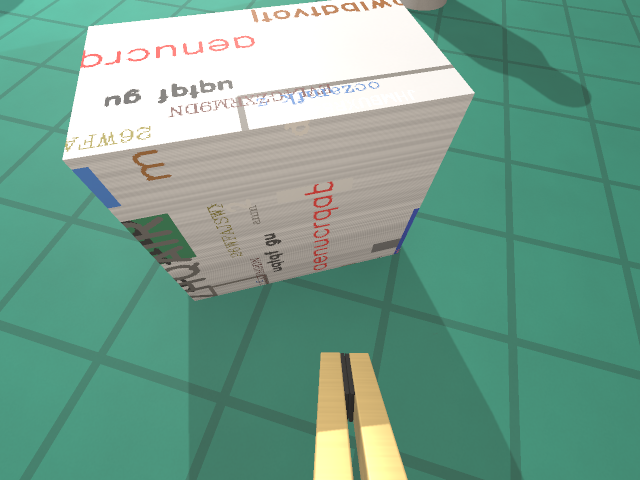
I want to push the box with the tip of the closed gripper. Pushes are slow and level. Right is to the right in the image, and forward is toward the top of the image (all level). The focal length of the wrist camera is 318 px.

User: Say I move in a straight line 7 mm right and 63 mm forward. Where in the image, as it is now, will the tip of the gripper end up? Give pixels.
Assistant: (353, 213)

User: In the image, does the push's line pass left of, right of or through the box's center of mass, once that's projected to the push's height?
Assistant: Right of it

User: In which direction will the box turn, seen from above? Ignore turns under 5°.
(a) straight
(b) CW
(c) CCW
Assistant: c

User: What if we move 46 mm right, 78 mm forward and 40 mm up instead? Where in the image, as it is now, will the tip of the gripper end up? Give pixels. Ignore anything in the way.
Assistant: (473, 115)
